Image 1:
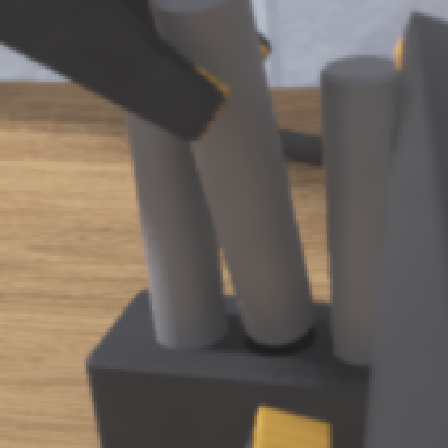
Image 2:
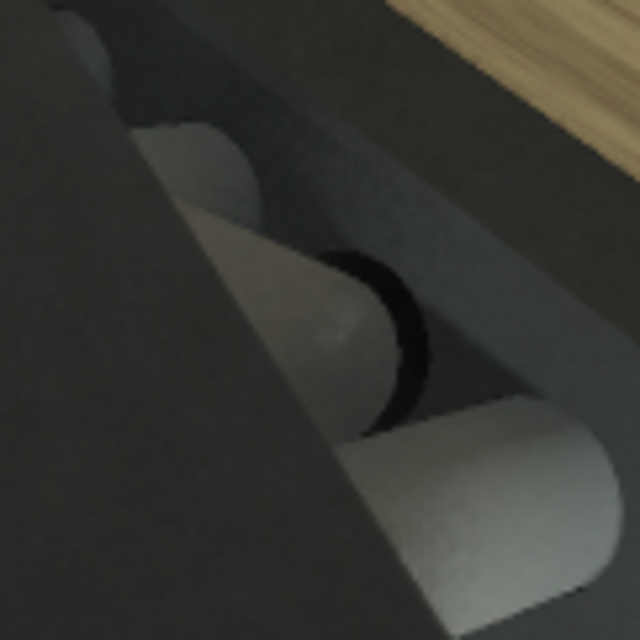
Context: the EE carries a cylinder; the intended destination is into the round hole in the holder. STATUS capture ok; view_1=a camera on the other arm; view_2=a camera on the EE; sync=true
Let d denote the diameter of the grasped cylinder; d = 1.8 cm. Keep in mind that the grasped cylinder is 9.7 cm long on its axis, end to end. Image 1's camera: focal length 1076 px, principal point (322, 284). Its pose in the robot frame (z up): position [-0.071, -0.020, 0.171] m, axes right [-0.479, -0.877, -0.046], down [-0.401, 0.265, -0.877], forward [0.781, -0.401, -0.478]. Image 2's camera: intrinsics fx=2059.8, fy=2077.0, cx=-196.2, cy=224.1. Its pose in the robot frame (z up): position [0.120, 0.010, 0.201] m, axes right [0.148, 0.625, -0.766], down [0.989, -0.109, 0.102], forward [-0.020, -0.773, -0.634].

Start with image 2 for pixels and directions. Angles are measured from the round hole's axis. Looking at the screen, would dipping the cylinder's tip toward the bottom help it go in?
No
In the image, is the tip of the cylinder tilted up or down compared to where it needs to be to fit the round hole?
down
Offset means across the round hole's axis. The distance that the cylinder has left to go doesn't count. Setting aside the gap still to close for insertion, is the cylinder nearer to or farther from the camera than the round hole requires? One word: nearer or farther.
farther
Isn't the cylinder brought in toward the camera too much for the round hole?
No
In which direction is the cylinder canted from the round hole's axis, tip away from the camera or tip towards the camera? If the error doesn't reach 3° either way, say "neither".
Away
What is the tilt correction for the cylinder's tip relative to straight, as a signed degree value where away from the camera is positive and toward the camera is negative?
-16°
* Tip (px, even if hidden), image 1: (279, 318)
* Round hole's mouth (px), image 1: (279, 337)
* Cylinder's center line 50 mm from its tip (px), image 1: (242, 169)
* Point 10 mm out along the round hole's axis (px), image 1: (276, 301)
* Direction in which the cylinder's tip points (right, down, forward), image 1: [0.13, 0.65, 0.75]
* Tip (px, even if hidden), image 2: (313, 362)
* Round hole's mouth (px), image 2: (347, 344)
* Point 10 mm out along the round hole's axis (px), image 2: (284, 358)
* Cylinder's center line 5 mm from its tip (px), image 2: (291, 354)
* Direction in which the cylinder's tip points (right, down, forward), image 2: [0.60, 0.20, 0.77]
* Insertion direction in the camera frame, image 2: [0.77, -0.10, 0.63]
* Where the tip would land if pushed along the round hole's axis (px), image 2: (340, 355)
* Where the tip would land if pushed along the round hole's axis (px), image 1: (280, 333)
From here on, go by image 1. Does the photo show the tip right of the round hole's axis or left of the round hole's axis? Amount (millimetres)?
0 mm
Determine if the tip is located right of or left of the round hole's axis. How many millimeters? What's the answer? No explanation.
0 mm
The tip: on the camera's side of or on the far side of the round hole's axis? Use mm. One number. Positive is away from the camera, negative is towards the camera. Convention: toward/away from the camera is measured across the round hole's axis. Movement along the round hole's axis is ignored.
1
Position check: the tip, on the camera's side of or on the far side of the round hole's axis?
Far side
